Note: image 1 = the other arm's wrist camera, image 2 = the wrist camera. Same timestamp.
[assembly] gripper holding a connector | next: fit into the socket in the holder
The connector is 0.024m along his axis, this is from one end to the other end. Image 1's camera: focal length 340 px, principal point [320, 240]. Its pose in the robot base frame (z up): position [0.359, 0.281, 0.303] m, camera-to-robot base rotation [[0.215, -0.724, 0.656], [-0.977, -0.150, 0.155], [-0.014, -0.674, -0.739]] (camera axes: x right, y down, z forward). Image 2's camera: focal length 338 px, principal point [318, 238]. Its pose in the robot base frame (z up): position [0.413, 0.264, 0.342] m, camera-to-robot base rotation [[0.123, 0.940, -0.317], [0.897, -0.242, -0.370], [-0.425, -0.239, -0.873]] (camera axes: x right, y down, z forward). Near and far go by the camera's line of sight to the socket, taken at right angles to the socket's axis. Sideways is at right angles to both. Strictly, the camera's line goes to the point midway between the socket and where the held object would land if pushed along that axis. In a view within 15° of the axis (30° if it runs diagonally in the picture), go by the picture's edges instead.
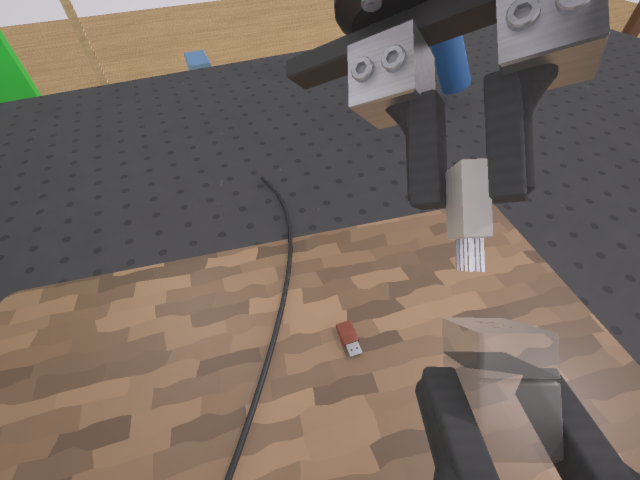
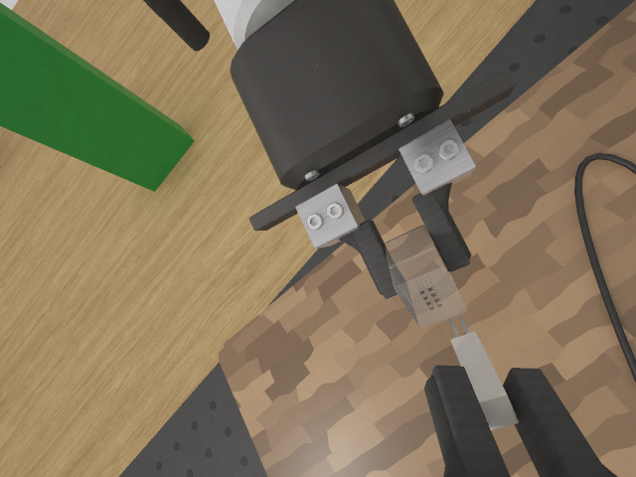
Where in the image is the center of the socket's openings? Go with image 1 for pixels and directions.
[492, 324]
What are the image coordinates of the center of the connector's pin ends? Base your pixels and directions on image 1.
[469, 271]
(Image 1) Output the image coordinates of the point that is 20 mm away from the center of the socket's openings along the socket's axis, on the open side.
[489, 234]
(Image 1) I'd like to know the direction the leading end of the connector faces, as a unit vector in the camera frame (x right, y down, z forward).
[0.02, 1.00, -0.04]
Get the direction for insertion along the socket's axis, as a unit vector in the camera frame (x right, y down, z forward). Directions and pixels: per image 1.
[-0.01, 1.00, -0.08]
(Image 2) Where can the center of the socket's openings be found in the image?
[431, 299]
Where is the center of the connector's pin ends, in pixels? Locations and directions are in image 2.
[459, 327]
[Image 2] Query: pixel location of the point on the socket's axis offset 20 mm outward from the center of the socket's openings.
[451, 355]
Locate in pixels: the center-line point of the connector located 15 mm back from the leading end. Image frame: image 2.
[480, 375]
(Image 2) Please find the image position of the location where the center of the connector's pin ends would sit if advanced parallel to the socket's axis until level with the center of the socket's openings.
[446, 297]
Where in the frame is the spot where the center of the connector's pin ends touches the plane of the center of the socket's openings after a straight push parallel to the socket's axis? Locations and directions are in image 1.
[471, 323]
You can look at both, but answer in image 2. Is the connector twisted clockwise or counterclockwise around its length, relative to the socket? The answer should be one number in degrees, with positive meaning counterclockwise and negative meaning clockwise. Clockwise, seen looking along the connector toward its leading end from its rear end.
-3
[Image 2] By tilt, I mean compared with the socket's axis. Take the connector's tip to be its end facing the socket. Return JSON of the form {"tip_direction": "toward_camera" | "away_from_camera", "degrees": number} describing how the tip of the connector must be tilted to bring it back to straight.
{"tip_direction": "toward_camera", "degrees": 3}
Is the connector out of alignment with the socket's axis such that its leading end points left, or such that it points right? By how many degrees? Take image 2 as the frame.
1° left
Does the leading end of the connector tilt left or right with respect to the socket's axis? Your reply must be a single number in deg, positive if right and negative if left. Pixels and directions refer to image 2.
-1
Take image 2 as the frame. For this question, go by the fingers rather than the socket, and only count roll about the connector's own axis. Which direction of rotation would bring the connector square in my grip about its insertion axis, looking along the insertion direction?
Clockwise
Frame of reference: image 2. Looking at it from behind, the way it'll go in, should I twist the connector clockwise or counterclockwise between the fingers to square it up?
clockwise
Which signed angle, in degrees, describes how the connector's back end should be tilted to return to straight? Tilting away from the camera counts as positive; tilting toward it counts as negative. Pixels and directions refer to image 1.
+3°
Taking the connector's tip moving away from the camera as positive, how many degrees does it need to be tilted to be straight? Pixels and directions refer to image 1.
-3°
